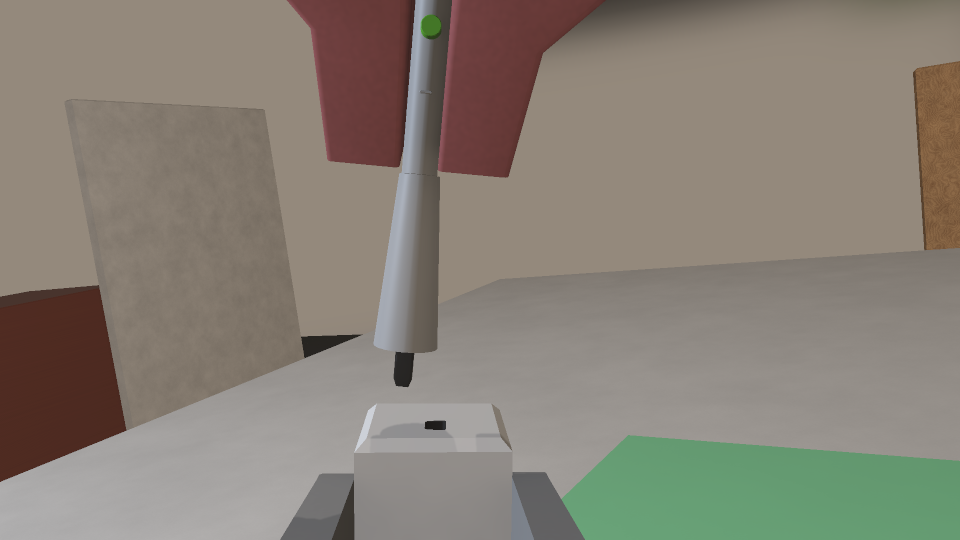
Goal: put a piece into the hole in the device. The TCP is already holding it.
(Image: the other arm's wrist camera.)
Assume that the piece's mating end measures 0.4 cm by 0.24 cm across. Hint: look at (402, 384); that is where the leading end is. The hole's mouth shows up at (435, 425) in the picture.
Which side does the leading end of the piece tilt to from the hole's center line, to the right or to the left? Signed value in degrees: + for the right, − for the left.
-4
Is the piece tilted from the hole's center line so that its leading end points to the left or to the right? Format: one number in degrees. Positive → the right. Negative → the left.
-4
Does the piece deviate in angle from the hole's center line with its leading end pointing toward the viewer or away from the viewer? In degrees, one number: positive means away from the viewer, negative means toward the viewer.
1
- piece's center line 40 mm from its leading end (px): (427, 78)
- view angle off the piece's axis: 75°
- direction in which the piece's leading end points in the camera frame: [-0.09, 0.99, 0.09]
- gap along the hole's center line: 0.006 m
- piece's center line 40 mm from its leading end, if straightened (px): (403, 77)
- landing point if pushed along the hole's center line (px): (402, 424)
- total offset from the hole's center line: 0.004 m
